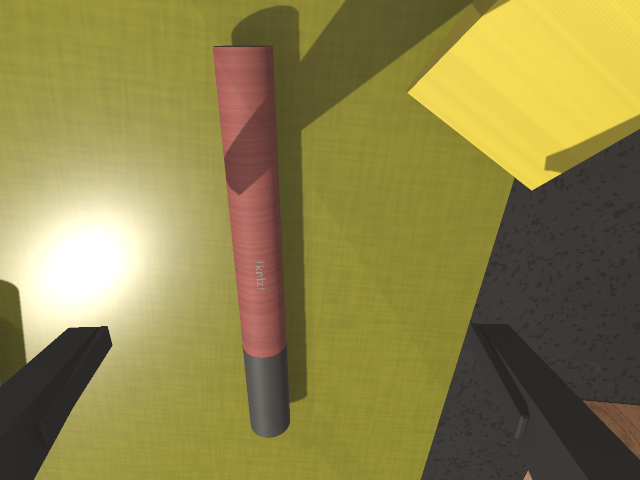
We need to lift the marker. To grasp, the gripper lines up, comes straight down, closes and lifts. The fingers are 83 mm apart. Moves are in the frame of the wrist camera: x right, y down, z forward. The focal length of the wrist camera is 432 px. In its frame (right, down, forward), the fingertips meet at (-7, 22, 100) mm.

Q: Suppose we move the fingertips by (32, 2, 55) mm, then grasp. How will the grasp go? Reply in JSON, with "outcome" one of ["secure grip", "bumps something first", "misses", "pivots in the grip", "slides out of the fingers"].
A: {"outcome": "bumps something first"}
